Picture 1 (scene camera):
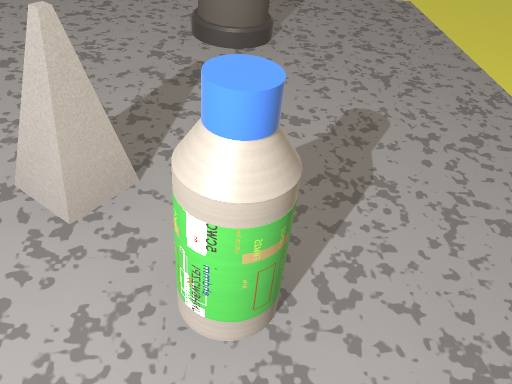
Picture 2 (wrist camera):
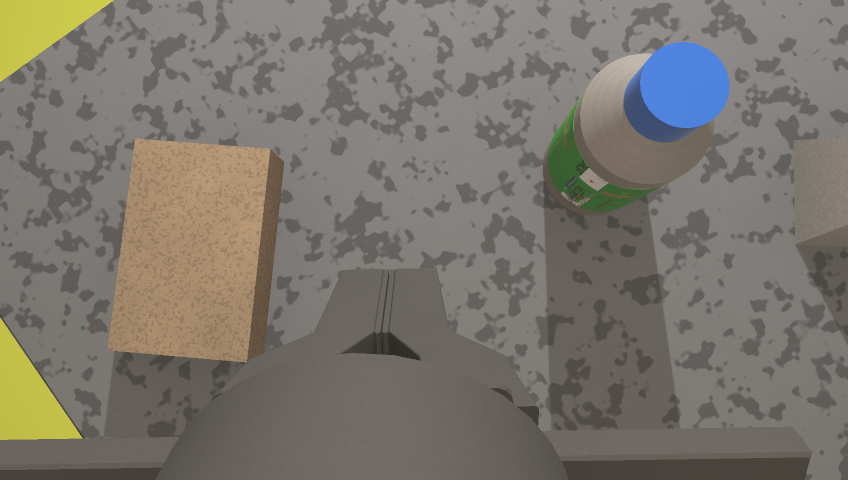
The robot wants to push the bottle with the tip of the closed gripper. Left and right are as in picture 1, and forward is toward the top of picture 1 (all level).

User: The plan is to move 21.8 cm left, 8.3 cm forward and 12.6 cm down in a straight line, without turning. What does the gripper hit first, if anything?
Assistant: The steel pyramid
